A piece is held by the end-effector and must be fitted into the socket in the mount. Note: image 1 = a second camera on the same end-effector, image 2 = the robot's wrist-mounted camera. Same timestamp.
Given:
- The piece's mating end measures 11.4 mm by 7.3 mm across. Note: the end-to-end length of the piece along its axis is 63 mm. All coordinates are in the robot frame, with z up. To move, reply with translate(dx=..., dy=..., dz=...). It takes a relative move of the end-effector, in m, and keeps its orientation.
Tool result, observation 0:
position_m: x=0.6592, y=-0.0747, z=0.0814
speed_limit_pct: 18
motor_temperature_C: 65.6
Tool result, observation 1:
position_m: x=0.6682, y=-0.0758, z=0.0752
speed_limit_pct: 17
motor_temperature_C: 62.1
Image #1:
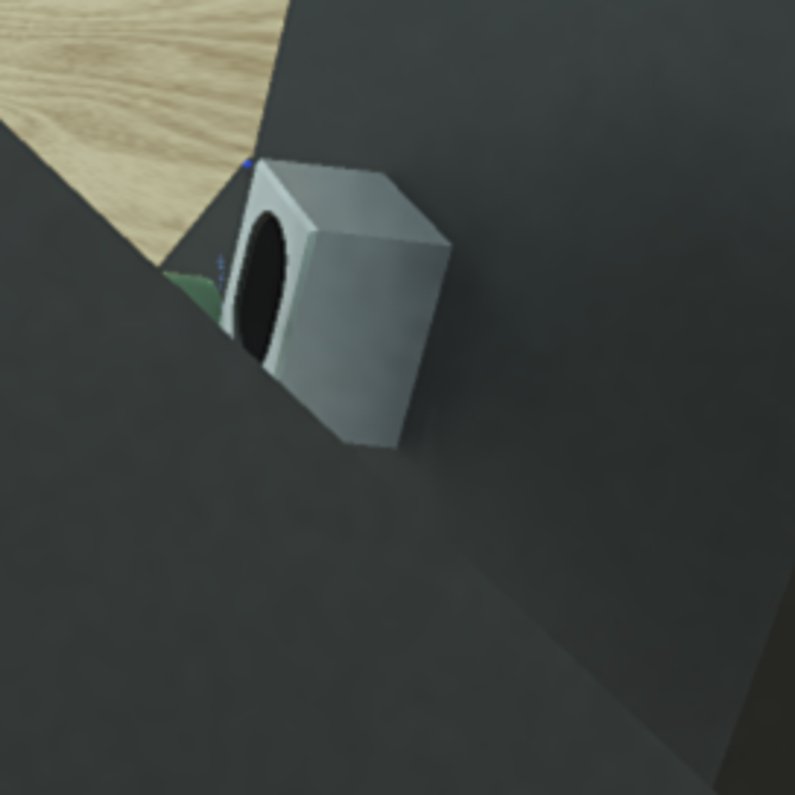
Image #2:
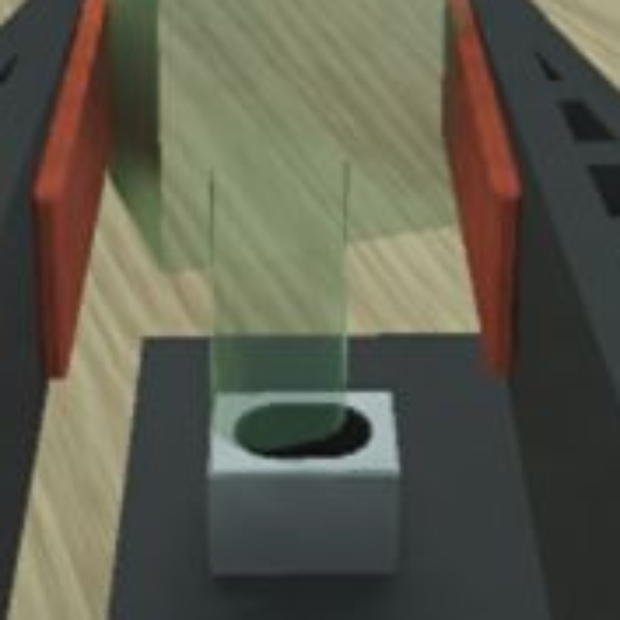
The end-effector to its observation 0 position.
translate(dx=-0.0090, dy=0.0011, dz=0.0062)

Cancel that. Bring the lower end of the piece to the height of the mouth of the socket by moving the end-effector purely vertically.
translate(dx=0.0000, dy=0.0000, dz=-0.0059)
